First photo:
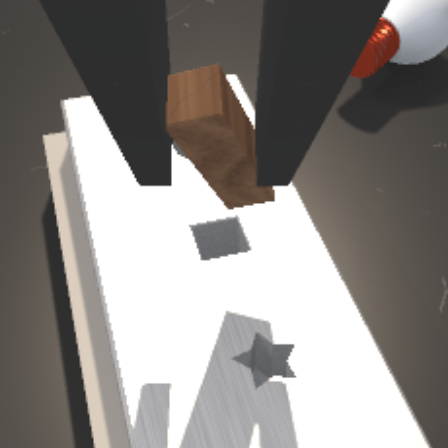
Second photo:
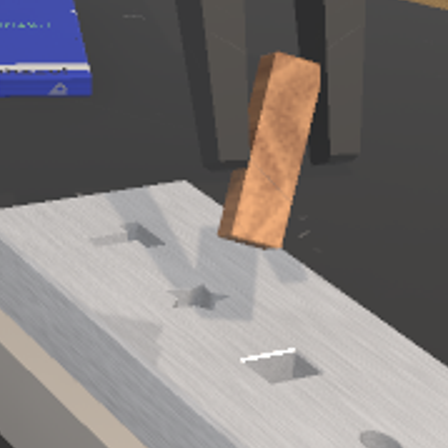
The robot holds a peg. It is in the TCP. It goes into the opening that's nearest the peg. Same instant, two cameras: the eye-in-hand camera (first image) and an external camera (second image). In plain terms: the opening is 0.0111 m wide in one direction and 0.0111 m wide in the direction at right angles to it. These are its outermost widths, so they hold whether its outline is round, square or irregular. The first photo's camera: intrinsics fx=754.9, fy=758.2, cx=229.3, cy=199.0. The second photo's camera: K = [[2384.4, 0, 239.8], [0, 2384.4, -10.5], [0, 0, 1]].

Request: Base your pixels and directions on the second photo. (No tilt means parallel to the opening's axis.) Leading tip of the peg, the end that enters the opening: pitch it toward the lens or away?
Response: Away
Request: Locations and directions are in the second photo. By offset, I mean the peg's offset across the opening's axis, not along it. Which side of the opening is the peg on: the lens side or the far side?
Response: the far side
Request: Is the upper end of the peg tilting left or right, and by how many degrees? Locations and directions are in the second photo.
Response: Right, 11 degrees
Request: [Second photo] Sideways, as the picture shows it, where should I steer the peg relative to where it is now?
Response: Further right
